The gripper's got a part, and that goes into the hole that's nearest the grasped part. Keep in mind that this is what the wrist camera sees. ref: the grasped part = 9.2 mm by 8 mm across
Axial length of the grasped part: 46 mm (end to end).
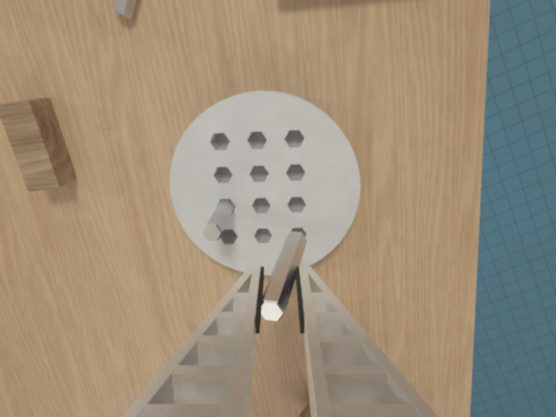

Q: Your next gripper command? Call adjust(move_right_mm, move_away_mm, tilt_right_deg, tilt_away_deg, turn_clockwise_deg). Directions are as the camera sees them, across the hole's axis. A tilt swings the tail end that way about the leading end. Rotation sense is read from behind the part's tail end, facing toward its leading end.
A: adjust(-0.1, 0.2, 10, -6, -3)

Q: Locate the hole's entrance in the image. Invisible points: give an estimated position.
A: (296, 205)

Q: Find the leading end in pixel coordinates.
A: (296, 239)

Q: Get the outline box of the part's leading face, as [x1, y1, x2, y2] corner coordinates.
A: [287, 231, 305, 246]

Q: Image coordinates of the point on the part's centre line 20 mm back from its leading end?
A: (287, 265)

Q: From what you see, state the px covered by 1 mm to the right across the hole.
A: 1.9

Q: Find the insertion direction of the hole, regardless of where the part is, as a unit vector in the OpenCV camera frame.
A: [0.05, -0.33, 0.94]

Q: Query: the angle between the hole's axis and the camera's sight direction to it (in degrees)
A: 19

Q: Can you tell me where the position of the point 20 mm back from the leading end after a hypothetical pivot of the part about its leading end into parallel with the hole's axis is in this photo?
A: (296, 261)

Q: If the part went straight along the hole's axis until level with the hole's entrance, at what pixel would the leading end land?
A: (297, 204)
